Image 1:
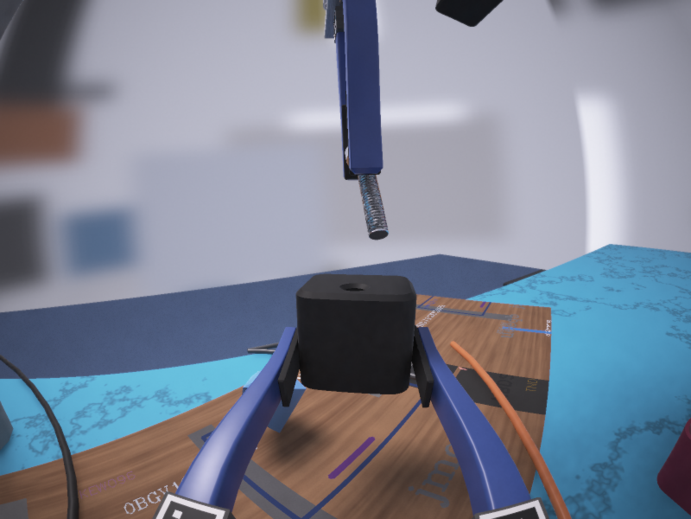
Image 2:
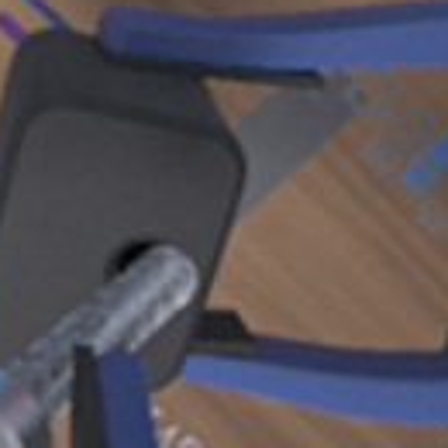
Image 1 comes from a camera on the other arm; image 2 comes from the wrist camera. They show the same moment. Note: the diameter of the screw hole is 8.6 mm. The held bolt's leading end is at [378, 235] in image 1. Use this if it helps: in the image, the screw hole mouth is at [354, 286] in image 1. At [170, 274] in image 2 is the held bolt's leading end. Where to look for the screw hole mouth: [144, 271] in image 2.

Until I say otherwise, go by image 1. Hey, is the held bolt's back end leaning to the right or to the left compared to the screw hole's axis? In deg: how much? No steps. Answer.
9° left

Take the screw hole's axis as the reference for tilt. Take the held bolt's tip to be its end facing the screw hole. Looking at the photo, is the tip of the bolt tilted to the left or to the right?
To the right.

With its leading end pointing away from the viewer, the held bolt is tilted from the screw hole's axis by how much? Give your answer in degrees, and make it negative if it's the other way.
-34

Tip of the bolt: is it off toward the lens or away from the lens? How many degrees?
Toward the lens, 34°

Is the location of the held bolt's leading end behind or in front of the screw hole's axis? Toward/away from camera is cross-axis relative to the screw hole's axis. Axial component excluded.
behind

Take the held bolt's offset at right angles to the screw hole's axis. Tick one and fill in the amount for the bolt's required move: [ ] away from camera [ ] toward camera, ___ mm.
Toward camera, 0.8 mm

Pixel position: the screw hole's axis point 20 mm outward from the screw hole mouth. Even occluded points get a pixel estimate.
[354, 234]

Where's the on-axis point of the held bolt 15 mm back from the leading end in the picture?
[372, 202]

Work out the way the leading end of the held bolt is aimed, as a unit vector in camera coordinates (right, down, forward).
[0.11, 0.89, -0.44]

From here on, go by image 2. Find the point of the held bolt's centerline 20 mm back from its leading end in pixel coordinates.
[89, 343]

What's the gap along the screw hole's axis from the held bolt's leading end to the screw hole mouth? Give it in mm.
19.9 mm

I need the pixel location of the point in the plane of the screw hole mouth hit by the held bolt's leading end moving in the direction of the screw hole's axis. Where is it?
[152, 215]

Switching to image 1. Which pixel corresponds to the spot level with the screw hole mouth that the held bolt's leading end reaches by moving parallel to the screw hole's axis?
[377, 286]

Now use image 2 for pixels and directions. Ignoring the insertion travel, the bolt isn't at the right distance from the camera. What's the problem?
It's too close to the camera.

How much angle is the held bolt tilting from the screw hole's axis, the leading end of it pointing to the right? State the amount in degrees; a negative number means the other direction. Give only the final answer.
34
